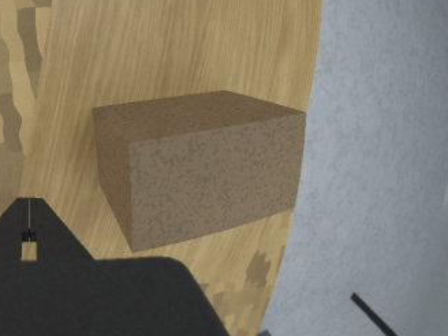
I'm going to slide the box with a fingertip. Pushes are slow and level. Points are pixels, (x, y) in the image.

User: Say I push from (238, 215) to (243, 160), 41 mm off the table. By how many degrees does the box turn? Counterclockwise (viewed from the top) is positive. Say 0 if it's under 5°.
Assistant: 17
